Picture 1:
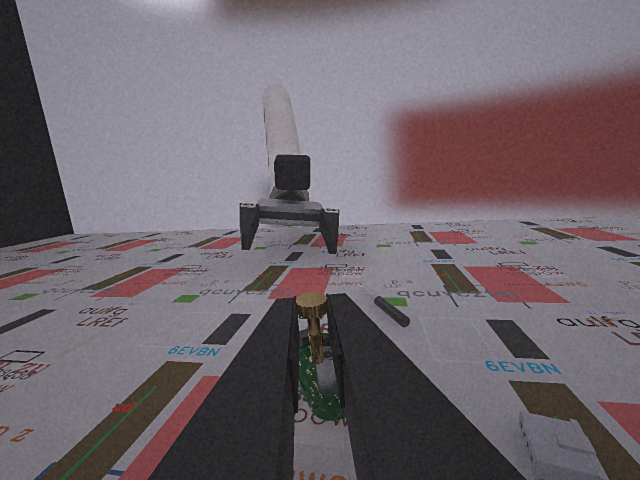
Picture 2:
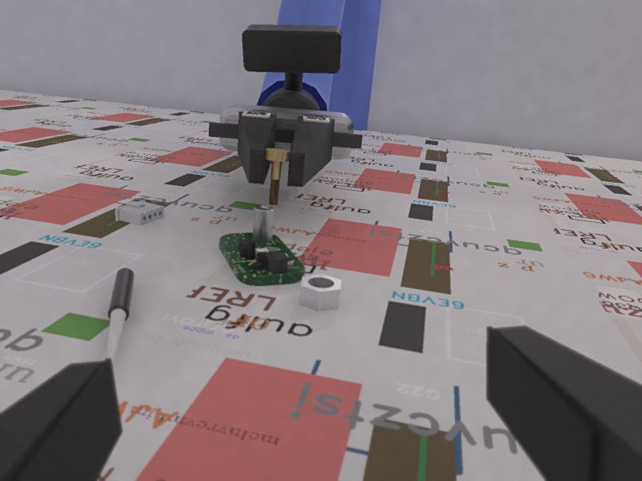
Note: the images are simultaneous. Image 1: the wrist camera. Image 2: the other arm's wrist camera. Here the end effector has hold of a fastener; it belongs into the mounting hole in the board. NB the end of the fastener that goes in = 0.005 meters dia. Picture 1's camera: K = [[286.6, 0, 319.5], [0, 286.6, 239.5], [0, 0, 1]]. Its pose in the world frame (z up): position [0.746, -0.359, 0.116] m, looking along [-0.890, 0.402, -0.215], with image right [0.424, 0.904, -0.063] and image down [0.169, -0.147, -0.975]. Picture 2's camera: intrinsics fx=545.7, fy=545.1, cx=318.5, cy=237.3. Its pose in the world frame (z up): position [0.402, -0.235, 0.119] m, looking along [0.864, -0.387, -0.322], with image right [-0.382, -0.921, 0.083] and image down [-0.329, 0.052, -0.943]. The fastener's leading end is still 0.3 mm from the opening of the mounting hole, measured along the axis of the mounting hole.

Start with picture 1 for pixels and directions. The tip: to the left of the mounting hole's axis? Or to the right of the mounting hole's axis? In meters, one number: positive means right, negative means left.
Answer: -0.0040
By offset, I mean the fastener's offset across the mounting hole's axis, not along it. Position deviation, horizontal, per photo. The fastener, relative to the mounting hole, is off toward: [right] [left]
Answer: Left
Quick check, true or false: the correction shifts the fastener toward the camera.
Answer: False
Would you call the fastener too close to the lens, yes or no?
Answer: Yes
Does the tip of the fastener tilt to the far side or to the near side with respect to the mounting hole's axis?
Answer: Far side
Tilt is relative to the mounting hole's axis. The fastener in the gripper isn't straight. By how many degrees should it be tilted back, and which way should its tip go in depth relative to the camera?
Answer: 4°, tip toward the camera
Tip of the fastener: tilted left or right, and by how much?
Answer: Right by 2°
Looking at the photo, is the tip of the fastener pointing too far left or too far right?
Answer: It's pointing too far right.
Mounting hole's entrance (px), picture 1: (327, 352)
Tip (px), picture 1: (317, 360)
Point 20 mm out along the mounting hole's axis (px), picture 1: (324, 308)
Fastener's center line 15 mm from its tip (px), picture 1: (314, 327)
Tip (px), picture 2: (273, 204)
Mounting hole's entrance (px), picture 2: (263, 207)
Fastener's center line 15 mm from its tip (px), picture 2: (275, 175)
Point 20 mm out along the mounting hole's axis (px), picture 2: (266, 167)
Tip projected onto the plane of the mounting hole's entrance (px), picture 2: (273, 205)
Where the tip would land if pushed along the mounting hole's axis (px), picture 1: (317, 361)
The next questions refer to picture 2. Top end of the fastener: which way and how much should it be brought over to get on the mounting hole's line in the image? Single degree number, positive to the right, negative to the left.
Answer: -2°
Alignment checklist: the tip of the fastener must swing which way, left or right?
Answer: right
